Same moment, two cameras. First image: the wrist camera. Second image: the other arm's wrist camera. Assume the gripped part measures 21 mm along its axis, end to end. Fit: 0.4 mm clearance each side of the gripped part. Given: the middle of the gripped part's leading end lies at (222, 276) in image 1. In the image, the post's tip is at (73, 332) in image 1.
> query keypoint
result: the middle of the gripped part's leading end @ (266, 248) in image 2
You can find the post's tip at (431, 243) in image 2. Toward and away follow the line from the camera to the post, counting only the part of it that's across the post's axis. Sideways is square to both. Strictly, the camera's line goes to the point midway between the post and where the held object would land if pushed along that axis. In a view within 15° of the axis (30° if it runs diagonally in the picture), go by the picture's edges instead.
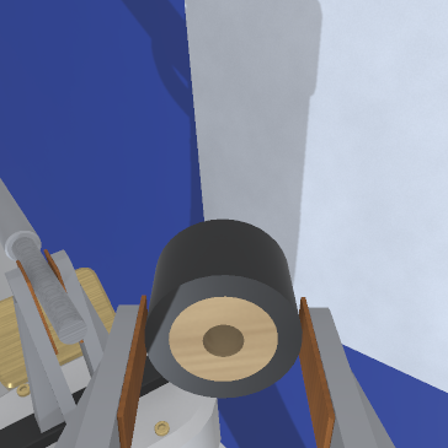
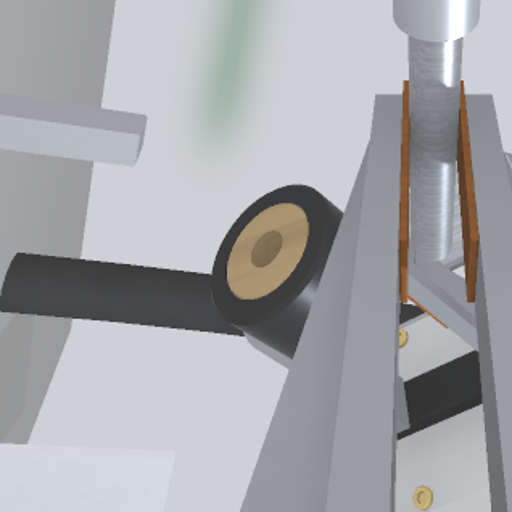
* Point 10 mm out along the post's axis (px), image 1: (87, 356)
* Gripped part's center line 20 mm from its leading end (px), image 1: (223, 336)
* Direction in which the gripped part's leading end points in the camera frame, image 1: [0.00, -0.51, 0.86]
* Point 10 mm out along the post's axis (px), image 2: (430, 278)
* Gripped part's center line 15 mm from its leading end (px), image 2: (313, 281)
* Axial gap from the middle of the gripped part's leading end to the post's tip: 18 mm
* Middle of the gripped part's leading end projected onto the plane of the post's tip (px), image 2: (252, 187)
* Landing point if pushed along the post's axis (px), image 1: (182, 241)
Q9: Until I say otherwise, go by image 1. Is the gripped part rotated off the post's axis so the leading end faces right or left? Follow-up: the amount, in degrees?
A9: Right, 27°
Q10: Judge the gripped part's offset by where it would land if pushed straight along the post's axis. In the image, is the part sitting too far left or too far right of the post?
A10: Right
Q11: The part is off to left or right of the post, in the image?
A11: Right
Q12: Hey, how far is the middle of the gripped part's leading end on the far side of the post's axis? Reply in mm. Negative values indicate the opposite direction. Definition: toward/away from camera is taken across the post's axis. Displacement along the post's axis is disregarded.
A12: -1
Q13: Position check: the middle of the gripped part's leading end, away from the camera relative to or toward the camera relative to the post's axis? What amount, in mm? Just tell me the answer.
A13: Toward, 1 mm
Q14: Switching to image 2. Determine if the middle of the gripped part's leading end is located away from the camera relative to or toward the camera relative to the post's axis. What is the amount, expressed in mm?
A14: Away, 17 mm
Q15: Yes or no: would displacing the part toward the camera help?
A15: Yes
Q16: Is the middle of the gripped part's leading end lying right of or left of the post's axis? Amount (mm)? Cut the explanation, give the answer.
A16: Left, 28 mm
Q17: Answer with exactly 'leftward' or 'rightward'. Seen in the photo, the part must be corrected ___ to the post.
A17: rightward
